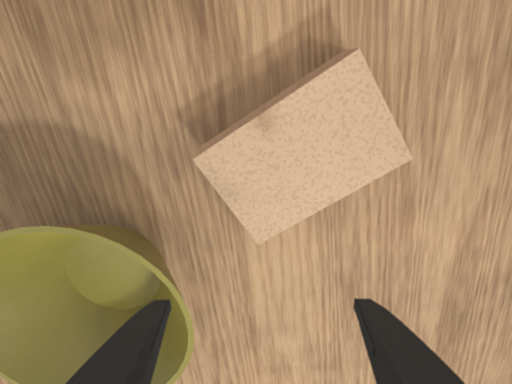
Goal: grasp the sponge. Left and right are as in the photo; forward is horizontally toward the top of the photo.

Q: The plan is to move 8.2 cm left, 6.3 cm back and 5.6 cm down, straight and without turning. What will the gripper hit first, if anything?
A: The bowl

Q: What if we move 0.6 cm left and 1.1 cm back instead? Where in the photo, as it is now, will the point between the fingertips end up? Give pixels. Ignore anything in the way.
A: (246, 324)
